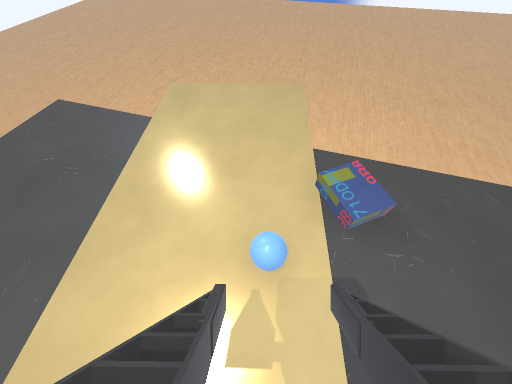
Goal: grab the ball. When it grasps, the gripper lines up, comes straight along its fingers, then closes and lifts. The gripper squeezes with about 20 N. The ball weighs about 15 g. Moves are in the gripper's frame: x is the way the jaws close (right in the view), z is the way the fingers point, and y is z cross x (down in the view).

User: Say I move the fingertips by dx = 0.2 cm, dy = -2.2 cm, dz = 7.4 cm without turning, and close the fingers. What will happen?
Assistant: It slips out of the fingers as they lift.
